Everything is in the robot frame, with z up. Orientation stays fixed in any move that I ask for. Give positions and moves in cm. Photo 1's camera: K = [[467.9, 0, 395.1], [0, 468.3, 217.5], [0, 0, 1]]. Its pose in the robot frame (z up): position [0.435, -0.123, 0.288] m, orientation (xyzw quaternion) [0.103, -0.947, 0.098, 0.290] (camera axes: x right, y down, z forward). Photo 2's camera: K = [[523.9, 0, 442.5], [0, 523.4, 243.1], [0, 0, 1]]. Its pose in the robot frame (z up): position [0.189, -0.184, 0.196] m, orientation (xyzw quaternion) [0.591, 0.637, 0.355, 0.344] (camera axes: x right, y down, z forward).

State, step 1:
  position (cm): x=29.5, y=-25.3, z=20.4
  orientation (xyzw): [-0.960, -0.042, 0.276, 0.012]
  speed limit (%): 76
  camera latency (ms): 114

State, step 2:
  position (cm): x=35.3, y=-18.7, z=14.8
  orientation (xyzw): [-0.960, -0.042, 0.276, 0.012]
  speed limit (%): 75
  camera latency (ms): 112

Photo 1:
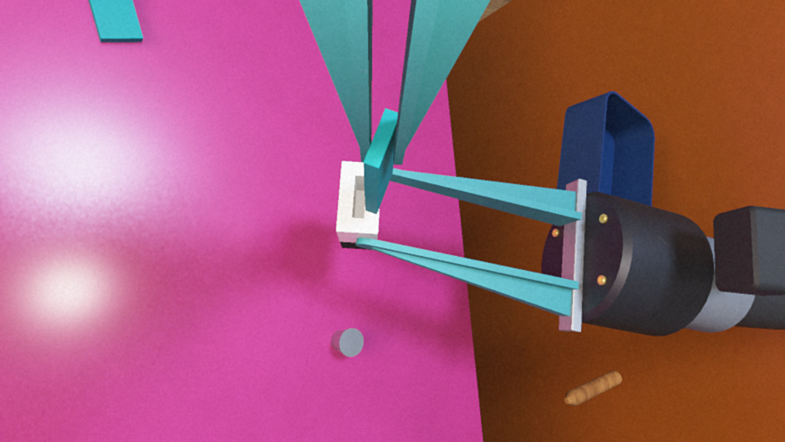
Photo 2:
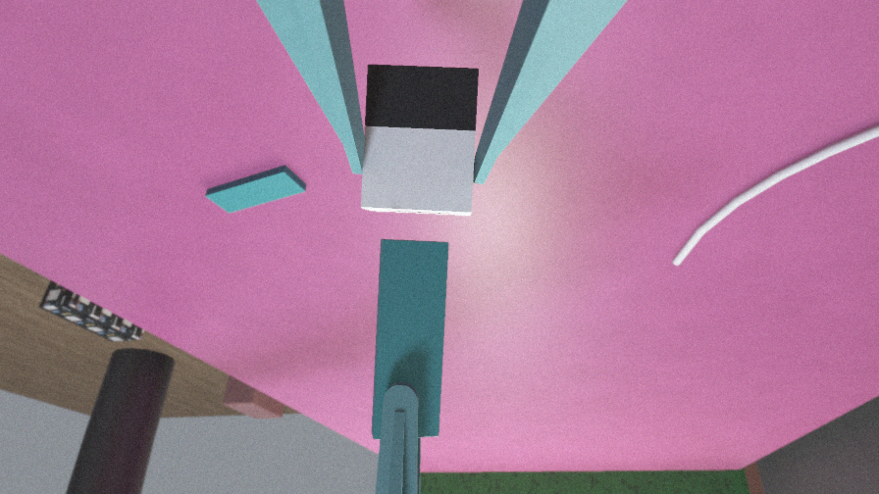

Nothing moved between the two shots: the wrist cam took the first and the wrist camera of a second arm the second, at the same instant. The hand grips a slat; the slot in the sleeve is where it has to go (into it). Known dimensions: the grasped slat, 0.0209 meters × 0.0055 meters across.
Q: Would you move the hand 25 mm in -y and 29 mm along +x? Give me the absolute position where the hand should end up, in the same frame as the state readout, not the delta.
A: x=38.2, y=-21.2, z=14.8
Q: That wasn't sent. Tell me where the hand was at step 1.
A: x=29.5, y=-25.3, z=20.4
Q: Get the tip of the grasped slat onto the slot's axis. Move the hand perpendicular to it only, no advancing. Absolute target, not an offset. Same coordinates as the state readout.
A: x=36.1, y=-18.6, z=14.3
